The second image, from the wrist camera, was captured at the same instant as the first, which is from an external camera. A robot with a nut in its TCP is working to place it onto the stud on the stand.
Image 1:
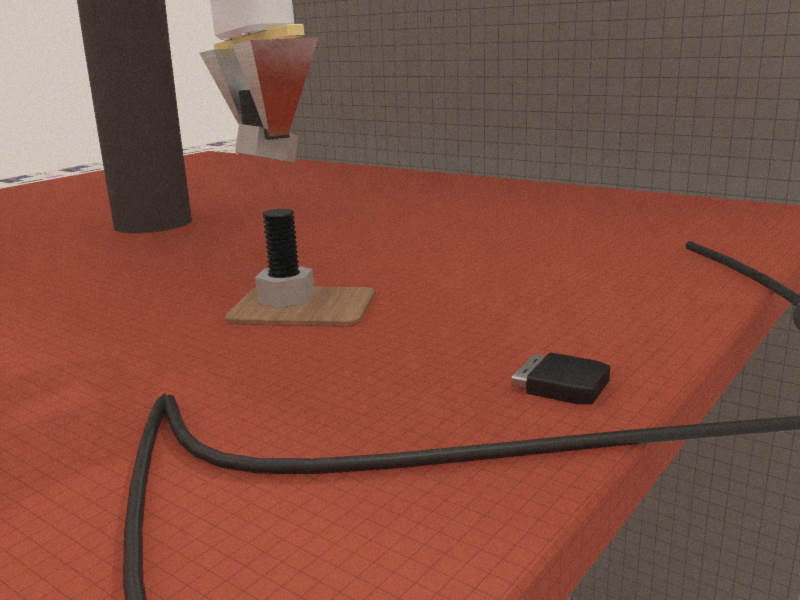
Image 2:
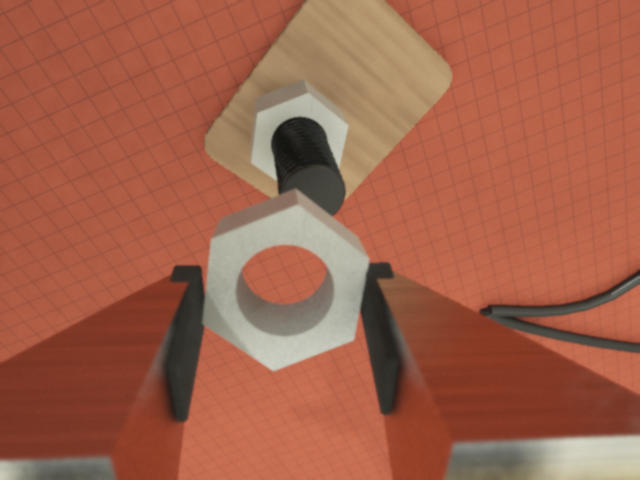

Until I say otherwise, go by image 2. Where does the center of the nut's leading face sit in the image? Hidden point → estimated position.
[284, 264]
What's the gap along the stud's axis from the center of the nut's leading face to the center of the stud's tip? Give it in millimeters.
31.8 mm
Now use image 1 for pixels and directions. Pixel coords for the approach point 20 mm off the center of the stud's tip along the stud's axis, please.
[275, 179]
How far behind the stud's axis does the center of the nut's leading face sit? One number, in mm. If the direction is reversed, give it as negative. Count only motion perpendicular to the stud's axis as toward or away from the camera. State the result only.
9.7
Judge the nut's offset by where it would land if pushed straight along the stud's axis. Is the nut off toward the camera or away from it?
away
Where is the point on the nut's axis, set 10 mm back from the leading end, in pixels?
[267, 141]
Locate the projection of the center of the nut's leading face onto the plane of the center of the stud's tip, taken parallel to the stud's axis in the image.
[270, 209]
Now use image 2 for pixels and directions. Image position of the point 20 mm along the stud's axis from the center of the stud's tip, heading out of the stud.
[322, 232]
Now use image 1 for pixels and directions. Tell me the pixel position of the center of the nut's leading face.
[265, 157]
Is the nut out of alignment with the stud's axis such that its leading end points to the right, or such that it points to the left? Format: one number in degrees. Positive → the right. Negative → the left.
-14
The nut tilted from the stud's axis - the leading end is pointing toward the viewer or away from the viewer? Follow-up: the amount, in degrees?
Toward, 9°
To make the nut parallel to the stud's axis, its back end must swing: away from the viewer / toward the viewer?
Toward
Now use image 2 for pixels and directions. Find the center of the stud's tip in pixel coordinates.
[313, 196]
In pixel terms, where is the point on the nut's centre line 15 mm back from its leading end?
[285, 288]
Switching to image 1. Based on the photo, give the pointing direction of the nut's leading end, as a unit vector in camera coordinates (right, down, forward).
[-0.17, 0.97, 0.15]
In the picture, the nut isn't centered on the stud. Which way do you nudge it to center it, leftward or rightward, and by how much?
Rightward, 4.7 mm
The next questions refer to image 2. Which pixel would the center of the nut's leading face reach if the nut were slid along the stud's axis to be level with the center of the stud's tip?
[276, 200]
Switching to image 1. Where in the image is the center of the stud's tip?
[278, 211]
